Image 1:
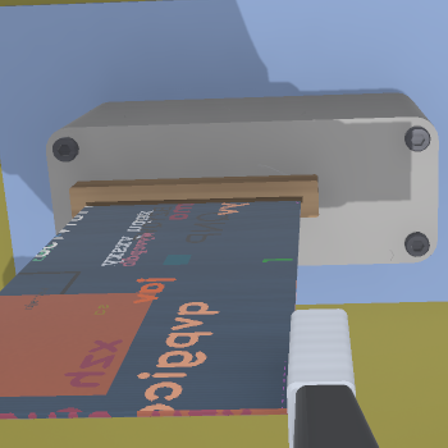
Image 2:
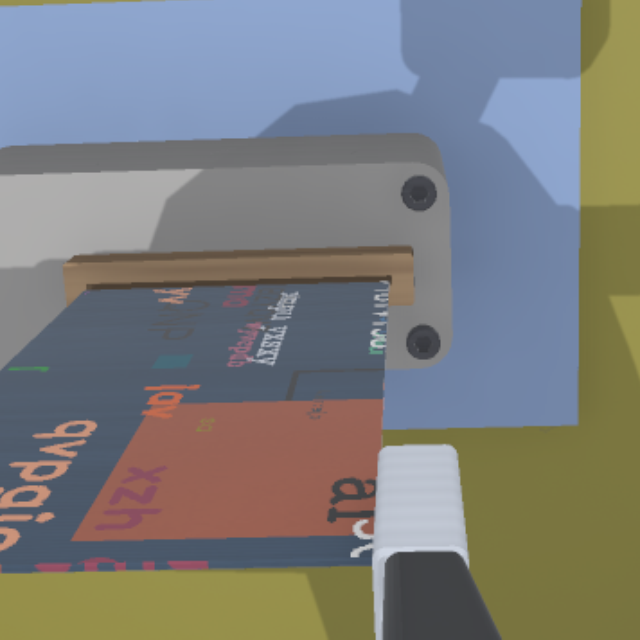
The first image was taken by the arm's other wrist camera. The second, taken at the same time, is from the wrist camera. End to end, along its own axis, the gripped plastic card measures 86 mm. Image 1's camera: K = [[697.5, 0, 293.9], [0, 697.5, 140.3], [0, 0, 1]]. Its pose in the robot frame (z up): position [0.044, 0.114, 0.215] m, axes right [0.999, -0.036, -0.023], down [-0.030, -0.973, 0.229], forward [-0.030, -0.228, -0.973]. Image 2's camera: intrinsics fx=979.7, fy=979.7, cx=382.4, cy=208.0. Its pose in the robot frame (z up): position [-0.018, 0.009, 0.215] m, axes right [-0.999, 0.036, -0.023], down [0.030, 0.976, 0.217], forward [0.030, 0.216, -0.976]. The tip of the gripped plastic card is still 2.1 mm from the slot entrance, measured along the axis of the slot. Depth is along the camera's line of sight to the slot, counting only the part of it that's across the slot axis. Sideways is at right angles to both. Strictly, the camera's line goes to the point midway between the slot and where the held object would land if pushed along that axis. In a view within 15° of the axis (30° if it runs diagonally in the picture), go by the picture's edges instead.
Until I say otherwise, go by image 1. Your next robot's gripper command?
It's lined up and straight, so slide it straight in.
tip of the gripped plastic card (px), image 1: (192, 205)
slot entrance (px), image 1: (194, 202)
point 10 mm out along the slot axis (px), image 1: (187, 215)
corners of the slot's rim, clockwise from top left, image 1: (88, 202), (300, 196), (300, 202), (88, 208)
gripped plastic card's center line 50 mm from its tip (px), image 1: (145, 293)
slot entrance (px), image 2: (238, 284)
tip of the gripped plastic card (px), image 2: (236, 288)
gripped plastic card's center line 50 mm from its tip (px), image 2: (171, 405)
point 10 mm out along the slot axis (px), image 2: (228, 301)
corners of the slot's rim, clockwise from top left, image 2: (89, 283), (388, 275), (388, 285), (90, 293)
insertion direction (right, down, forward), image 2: [0.02, -0.22, 0.98]
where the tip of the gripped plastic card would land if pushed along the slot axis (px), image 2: (238, 284)
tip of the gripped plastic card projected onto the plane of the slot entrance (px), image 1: (194, 202)
